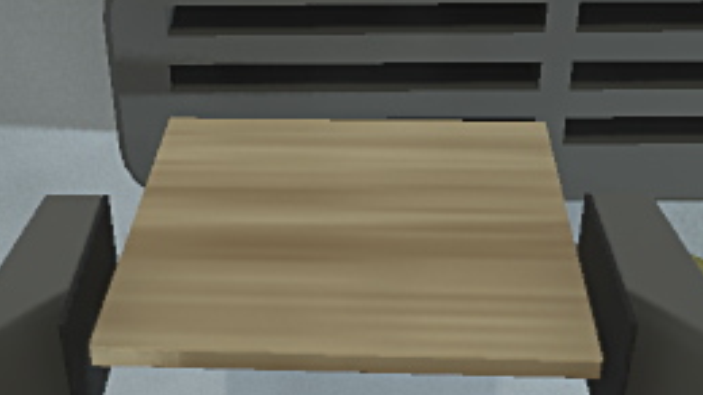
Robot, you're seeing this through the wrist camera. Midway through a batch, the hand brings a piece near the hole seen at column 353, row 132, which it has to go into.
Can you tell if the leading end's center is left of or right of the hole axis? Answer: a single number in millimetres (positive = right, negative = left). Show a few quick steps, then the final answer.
Leading end at (355, 127), hole at (353, 132)
Gap along the axis ≈ 11.5 mm
Pushed straight in, it lands at (354, 94)
Its miss has a component of 1.4 px right
Scale that way ≈ 6.35 px/mm
Offset = 1.4 / 6.35 = 0.2 mm
Answer: 0.2
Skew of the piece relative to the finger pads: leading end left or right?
Right
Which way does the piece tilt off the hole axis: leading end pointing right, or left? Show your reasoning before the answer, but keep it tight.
Leading end at (355, 127)
50 mm back along its center line: (342, 336)
If it were straight, that would be at (358, 332)
The difference has a component of 16.2 px left
At about 9.04 px/mm, that's 16.2 / 9.04 = 1.8 mm
Its back end leans asin(1.8 / 50) = 2° that way, so its leading end points right
Answer: Right
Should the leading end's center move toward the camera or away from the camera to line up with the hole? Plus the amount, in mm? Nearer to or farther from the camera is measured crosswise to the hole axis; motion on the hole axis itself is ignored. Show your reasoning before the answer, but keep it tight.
Leading end at (355, 127), hole at (353, 132)
Gap along the axis ≈ 11.5 mm
Pushed straight in, it lands at (354, 94)
Its miss has a component of 37.8 px toward the camera
Scale that way ≈ 5.75 px/mm
Offset = 37.8 / 5.75 = 6.6 mm
Answer: 6.6 mm away
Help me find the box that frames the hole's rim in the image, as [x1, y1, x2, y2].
[174, 117, 536, 146]
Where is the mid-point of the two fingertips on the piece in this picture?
(344, 257)
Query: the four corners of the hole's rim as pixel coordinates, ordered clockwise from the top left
(174, 119), (536, 117), (533, 144), (177, 146)
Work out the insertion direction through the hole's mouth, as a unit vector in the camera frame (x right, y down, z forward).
[0.03, -0.55, 0.83]
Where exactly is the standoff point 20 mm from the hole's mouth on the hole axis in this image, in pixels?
(354, 195)
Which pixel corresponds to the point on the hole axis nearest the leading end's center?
(354, 166)
